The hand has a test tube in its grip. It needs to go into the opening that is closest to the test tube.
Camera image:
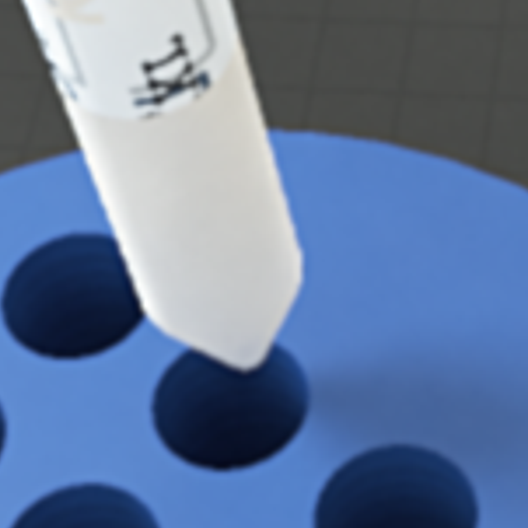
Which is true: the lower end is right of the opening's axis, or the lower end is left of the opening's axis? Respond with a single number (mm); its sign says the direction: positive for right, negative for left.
+3.2
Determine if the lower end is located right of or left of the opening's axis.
Right
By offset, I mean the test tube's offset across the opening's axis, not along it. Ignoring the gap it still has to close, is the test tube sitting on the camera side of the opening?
No
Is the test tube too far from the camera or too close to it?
Too far from the camera, by 1.5 mm.
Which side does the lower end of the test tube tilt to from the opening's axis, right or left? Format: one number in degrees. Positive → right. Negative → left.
+2.2
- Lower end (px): (246, 351)
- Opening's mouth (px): (230, 401)
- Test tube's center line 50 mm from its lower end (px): (159, 89)
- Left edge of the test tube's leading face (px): (227, 356)
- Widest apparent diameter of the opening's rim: 161 px
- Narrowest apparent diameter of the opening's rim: 134 px
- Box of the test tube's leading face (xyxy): [227, 334, 265, 368]
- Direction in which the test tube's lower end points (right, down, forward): [0.11, 0.57, 0.81]
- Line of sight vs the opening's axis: 32.9°
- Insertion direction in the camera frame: [0.08, 0.60, 0.80]
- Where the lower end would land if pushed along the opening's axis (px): (254, 383)
